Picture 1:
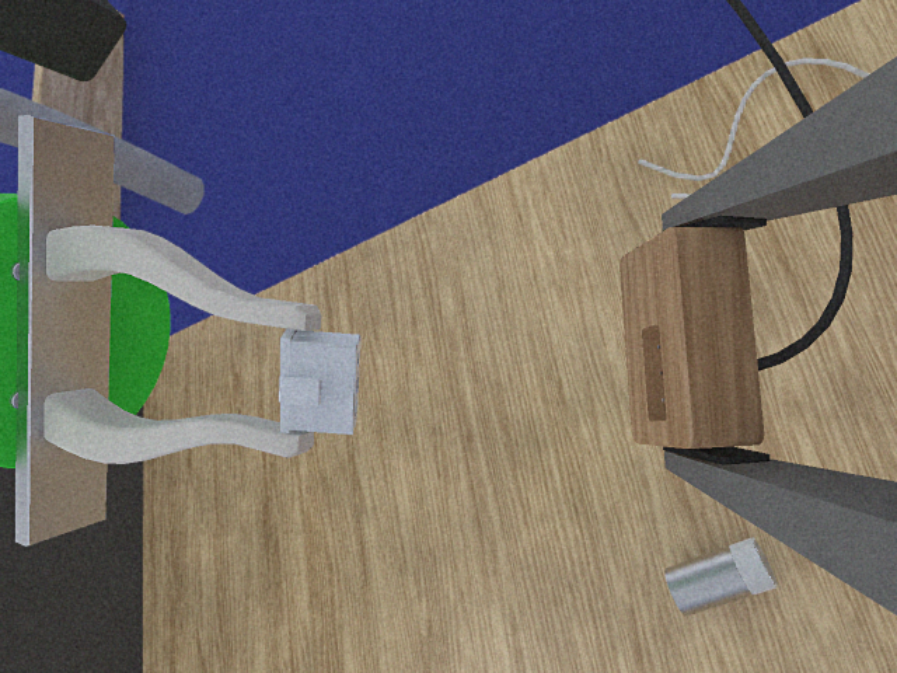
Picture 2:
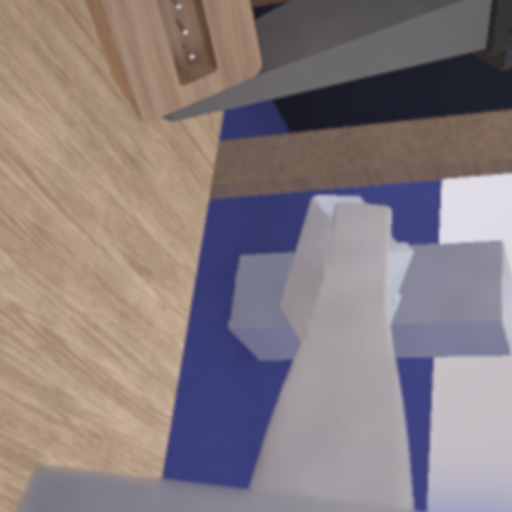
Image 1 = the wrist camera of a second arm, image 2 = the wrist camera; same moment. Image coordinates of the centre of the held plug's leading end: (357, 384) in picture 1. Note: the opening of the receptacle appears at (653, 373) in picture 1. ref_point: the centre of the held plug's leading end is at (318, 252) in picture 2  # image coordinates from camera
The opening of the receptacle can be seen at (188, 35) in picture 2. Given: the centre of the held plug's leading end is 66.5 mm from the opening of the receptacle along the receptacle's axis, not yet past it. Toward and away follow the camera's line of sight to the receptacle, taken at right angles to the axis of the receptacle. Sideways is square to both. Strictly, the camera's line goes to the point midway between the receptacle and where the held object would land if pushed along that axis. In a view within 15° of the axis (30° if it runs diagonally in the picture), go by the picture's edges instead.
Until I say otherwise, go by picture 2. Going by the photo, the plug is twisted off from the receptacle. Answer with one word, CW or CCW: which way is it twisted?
CW
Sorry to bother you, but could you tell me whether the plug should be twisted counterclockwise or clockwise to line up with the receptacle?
Counterclockwise
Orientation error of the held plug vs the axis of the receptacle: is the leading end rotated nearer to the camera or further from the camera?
further
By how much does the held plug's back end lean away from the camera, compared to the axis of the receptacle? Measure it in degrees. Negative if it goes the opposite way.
-7
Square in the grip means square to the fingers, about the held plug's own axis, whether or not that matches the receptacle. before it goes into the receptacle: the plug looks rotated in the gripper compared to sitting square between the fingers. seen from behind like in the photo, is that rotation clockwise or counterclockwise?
clockwise
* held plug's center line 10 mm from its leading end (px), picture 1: (311, 381)
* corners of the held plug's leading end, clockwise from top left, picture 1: (361, 333), (357, 418), (352, 436), (357, 347)
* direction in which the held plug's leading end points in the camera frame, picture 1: [1.00, 0.08, 0.05]
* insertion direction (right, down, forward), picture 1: [0.99, -0.03, 0.14]
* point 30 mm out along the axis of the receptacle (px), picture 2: (251, 114)
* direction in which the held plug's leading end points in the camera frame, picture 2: [-0.37, -0.61, 0.70]
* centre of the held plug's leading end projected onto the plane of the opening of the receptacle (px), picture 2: (161, 46)
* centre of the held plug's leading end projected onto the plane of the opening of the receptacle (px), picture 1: (642, 374)
